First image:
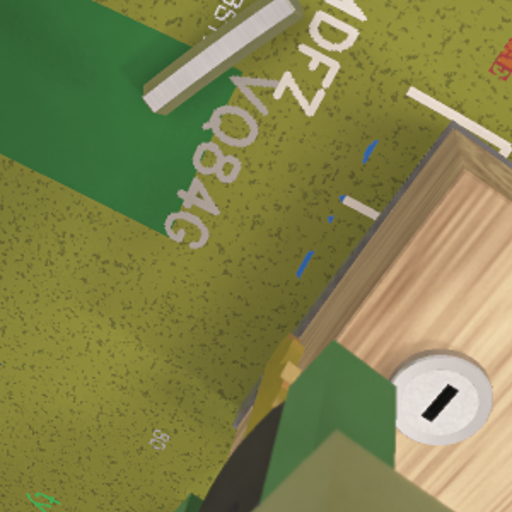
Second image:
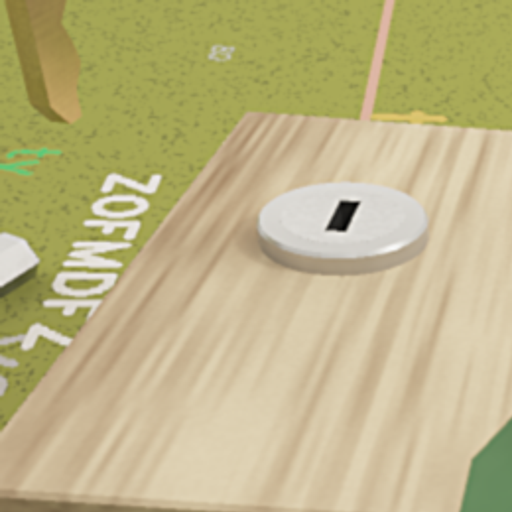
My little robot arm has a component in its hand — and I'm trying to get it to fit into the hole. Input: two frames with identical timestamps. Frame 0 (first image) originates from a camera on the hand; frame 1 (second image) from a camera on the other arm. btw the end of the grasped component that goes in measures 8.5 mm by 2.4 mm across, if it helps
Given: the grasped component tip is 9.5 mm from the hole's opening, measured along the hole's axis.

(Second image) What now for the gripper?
Twist the component 6° anticlockwise, as seen from its back end. Move the component 28.9 mm to the right and 11.1 mm toward the viewer. Then guide it straight in.
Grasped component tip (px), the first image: [290, 341]
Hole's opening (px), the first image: [439, 403]
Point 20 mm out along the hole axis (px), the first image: [443, 469]
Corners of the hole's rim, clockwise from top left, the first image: [448, 383], [459, 390], [431, 422], [420, 415]
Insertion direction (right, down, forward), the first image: [0.00, -0.51, 0.86]
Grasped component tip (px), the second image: [66, 118]
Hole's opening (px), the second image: [343, 216]
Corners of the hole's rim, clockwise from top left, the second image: [340, 200], [361, 201], [346, 232], [324, 231]
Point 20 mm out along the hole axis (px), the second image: [328, 47]
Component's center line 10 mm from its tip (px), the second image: [45, 29]
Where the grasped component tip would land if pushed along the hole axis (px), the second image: [83, 195]
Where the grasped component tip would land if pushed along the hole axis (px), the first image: [298, 315]
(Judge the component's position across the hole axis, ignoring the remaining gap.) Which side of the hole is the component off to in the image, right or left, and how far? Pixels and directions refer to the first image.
Left, 26.8 mm
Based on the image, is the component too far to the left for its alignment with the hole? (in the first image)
Yes
